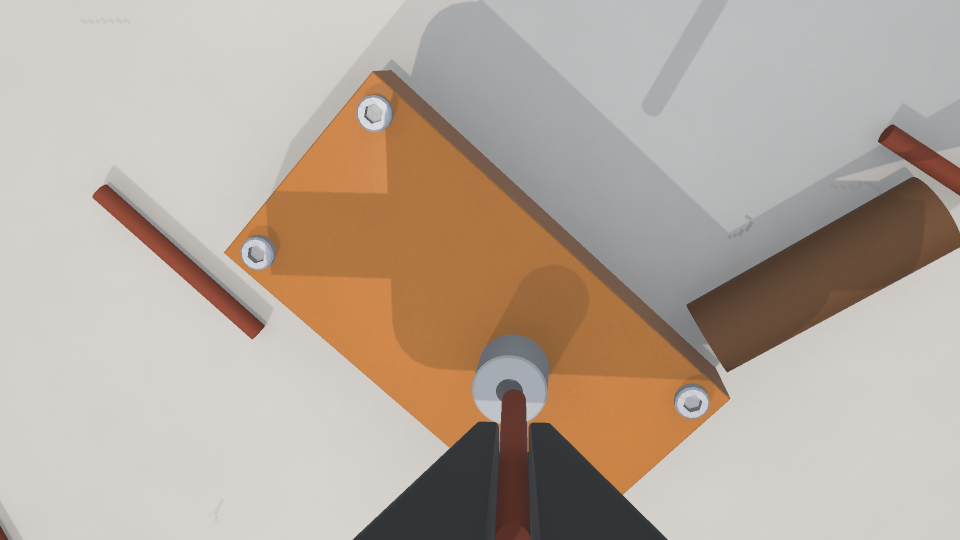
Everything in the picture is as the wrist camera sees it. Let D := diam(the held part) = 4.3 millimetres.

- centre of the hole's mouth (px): [509, 391]
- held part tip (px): [513, 400]
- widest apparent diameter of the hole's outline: 27 px
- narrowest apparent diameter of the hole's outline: 25 px
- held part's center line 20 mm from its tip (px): [513, 447]
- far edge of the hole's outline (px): [507, 403]
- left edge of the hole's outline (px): [496, 389]
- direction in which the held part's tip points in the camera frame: [0.04, -0.20, 0.98]
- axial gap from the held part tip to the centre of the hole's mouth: 10.0 mm
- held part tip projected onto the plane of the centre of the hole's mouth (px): [517, 379]
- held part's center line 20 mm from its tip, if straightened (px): [505, 454]

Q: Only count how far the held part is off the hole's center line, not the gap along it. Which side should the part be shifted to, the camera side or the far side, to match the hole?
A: The far side, 2.8 mm.

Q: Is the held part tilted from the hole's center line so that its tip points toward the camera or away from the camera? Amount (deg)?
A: 4 degrees away

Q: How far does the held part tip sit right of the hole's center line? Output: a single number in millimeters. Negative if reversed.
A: 1.1

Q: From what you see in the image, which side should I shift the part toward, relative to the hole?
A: The left
